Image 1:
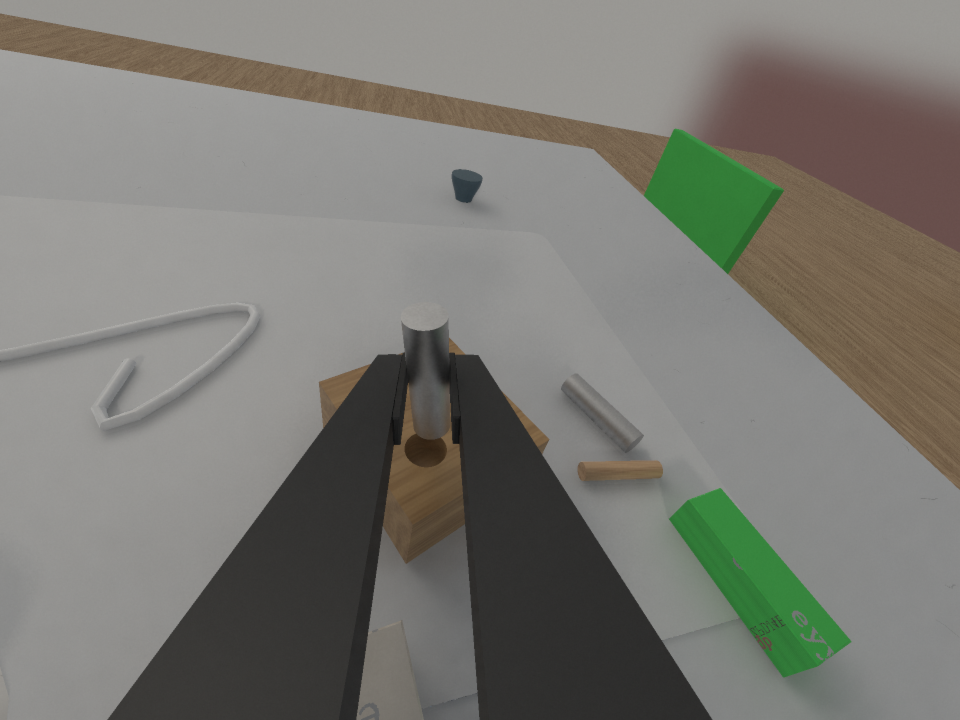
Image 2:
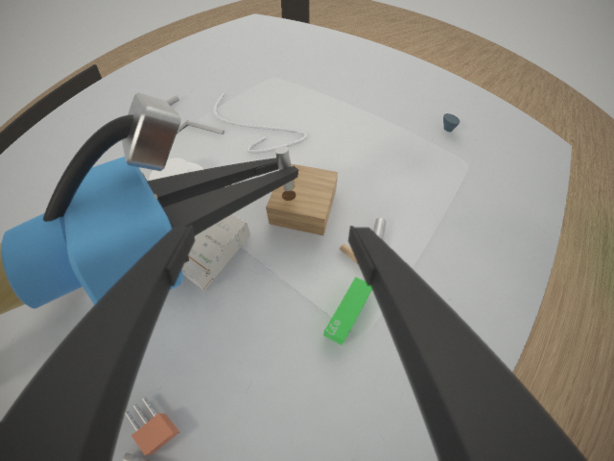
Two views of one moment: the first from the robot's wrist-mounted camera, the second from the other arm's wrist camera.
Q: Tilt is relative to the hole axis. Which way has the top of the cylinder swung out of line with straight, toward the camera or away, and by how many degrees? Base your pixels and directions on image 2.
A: Away from the camera, 7°
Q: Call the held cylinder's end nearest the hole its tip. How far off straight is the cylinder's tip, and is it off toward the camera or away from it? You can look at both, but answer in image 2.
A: 7°, toward the camera
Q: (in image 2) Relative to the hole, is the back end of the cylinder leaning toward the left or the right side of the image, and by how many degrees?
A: Toward the left side, 5 degrees
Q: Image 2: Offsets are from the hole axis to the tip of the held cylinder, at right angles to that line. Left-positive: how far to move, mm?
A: 0.9 mm
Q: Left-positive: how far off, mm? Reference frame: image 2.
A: -0.9 mm
